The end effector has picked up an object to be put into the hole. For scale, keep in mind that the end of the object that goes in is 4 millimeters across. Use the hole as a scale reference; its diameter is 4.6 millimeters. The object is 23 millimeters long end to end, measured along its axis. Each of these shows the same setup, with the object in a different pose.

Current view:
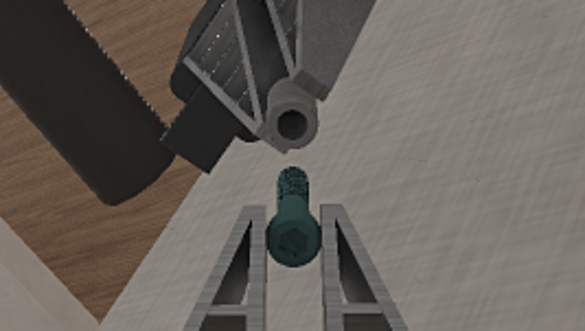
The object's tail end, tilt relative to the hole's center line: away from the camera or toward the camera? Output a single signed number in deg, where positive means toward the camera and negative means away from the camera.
0
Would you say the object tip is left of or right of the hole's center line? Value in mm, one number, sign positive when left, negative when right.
0.0
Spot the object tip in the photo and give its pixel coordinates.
(292, 180)
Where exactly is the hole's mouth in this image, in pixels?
(292, 125)

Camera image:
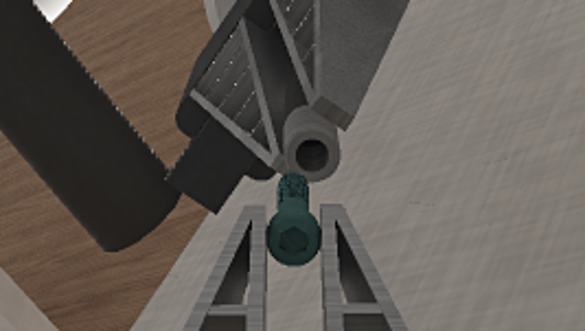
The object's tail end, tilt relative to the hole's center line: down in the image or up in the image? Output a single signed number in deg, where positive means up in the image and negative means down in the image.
0
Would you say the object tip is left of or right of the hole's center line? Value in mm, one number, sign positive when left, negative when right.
2.7
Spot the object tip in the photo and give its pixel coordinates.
(293, 185)
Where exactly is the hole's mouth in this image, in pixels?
(312, 155)

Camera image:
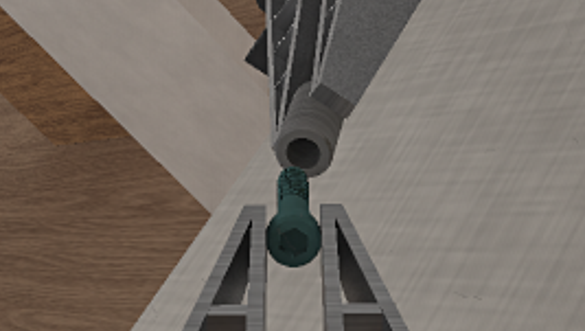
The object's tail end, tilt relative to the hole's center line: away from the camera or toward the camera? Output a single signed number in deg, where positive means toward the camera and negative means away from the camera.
14
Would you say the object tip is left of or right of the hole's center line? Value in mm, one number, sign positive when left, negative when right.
0.2
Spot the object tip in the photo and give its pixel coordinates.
(292, 180)
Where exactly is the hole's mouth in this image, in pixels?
(303, 153)

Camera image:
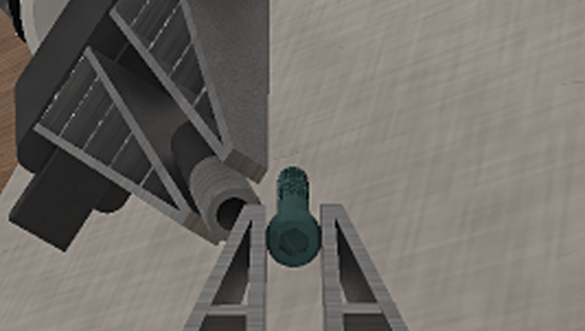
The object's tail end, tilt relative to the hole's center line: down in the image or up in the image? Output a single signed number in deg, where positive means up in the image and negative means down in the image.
-1
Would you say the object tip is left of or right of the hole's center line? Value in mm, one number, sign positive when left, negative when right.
-7.1
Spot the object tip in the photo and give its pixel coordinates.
(292, 180)
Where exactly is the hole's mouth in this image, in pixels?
(233, 214)

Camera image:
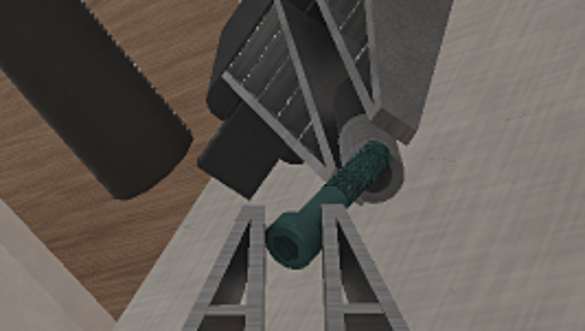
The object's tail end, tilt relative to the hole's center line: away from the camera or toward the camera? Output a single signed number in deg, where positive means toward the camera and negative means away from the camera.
-8
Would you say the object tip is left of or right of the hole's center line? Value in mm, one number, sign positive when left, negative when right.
-1.1
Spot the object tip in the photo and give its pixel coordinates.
(378, 153)
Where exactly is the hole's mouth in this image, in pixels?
(374, 175)

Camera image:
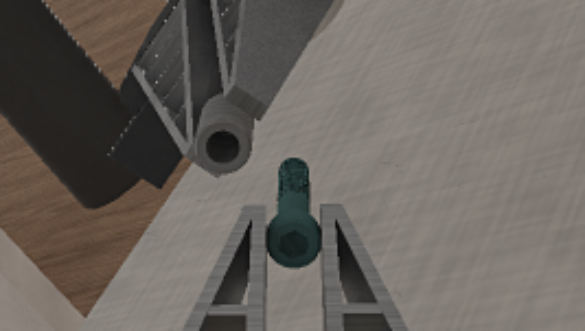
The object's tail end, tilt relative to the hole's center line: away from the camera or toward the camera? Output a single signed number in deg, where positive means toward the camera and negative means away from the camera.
-4
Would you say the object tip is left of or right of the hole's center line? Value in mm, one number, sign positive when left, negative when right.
-9.6
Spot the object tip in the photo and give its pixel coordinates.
(293, 171)
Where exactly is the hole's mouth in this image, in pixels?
(222, 147)

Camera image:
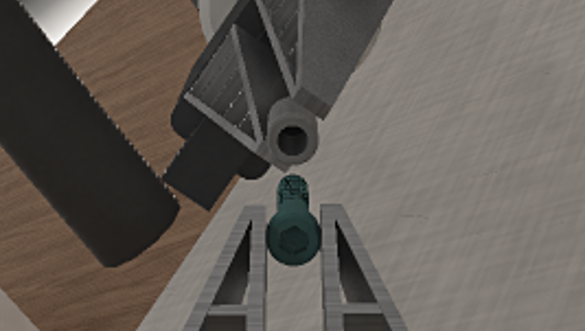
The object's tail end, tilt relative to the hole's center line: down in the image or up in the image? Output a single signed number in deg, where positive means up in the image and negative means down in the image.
0
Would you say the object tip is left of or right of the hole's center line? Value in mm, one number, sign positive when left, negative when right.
0.0
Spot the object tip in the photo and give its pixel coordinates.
(292, 188)
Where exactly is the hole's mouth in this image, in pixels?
(292, 140)
